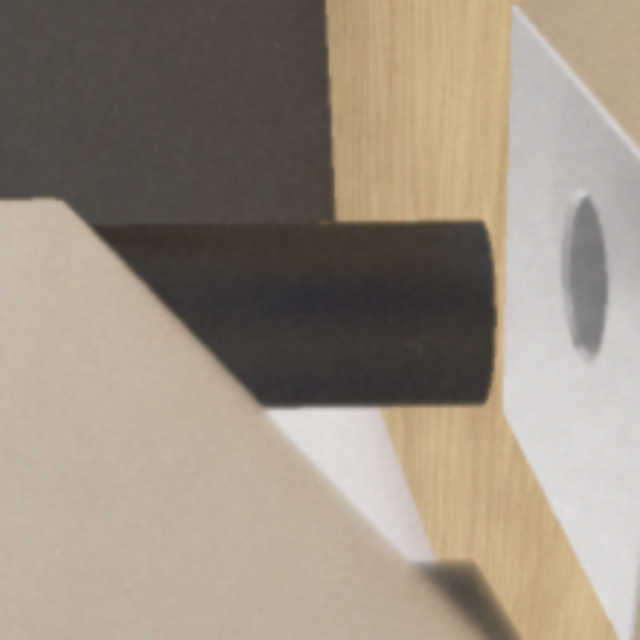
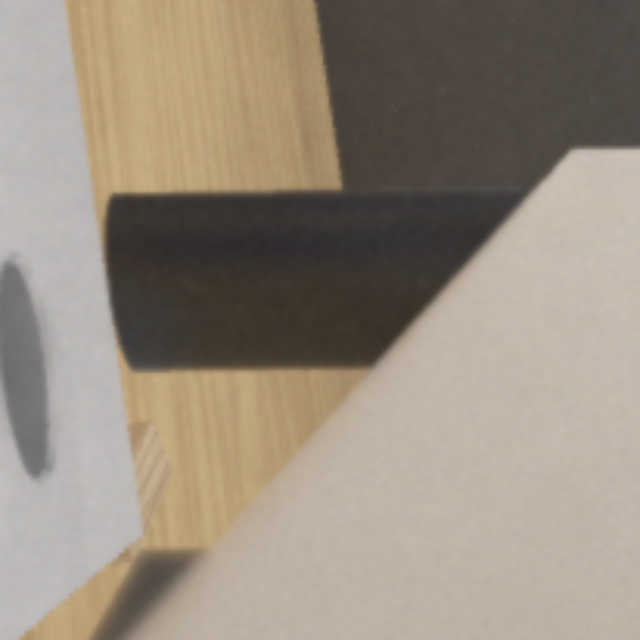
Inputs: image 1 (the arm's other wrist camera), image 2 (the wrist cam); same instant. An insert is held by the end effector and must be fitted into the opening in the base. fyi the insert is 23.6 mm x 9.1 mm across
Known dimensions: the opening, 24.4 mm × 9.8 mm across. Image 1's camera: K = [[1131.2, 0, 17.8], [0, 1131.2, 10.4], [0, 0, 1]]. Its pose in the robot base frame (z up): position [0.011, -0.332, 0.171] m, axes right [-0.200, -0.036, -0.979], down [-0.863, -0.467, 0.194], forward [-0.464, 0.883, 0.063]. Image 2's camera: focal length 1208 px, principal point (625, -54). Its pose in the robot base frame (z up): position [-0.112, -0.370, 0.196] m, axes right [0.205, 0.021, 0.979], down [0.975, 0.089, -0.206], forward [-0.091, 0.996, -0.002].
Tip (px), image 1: (481, 313)
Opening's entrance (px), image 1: (583, 278)
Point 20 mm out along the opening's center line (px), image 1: (414, 308)
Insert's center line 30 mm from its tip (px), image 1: (240, 316)
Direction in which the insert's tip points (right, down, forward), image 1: [1.00, -0.01, 0.01]
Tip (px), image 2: (125, 284)
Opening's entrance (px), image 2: (28, 366)
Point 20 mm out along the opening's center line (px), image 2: (201, 330)
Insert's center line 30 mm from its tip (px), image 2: (384, 280)
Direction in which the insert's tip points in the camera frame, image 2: [-1.00, 0.01, -0.01]
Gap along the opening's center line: 11 mm
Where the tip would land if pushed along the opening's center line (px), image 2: (35, 303)
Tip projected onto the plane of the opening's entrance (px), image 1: (567, 297)
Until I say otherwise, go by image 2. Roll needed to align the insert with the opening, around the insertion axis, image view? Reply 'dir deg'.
cw 26
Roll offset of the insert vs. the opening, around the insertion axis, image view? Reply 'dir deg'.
ccw 26
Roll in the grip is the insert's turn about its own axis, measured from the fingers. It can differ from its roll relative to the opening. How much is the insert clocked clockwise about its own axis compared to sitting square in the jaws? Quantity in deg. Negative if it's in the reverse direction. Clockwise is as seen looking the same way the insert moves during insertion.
-8
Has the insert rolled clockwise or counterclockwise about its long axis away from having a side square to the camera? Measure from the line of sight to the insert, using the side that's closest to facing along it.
Counterclockwise
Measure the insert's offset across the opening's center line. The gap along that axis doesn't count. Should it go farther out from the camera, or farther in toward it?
Farther in toward the camera, 3 mm.
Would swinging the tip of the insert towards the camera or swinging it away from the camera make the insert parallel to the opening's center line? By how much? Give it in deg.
Away, 3°
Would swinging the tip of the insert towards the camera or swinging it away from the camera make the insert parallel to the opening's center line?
Away
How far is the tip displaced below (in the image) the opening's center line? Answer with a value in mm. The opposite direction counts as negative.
-7
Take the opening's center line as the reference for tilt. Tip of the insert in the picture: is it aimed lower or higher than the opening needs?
higher
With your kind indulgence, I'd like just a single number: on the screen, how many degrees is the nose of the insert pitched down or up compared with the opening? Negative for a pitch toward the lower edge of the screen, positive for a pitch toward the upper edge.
+11°
